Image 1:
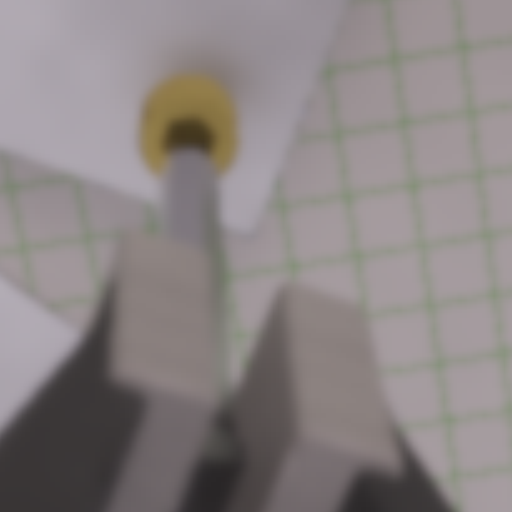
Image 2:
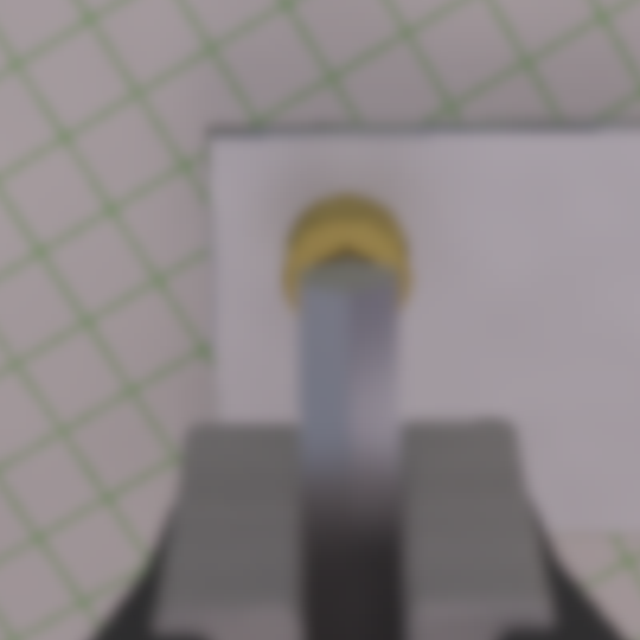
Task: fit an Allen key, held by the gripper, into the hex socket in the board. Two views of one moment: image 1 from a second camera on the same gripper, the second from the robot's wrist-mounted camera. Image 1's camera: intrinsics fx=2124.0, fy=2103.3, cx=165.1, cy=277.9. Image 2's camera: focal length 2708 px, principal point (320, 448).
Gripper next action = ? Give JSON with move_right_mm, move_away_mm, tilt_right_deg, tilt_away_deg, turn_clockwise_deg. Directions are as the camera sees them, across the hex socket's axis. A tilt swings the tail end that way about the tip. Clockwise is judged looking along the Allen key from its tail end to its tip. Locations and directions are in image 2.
{"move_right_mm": 0.0, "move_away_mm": 0.0, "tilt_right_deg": 0, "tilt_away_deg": 0, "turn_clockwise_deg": 0}
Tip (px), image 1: (188, 173)
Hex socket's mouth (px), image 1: (188, 142)
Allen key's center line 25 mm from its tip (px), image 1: (190, 249)
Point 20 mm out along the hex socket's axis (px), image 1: (189, 197)
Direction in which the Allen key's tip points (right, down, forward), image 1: [0.00, -0.35, 0.94]
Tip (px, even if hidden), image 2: (348, 320)
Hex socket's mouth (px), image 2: (347, 281)
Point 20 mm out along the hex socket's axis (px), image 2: (348, 349)
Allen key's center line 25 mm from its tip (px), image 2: (350, 418)
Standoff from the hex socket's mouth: 11.7 mm
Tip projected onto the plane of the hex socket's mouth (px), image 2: (347, 281)
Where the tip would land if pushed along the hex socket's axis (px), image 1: (188, 142)
